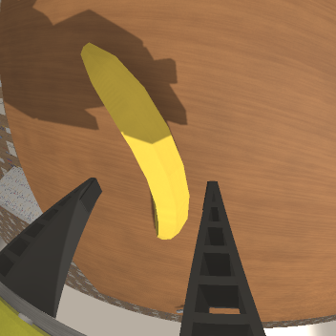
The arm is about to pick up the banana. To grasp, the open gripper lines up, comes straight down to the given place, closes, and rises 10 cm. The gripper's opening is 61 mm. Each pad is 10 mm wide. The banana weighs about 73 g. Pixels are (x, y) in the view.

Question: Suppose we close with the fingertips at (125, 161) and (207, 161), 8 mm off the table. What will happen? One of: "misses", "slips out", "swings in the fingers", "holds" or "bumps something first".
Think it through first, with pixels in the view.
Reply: Way in: clear.
The fingers overlap it by 18 mm from their tips.
Width at the pads: 29 mm
Once gripped, the pads press on it about 5° from head-on.
Weight: about 73 g
Center of mass: (151, 166), 9 mm horizontally from the middle of where it's gripped
The pads can hold that.
Answer: holds
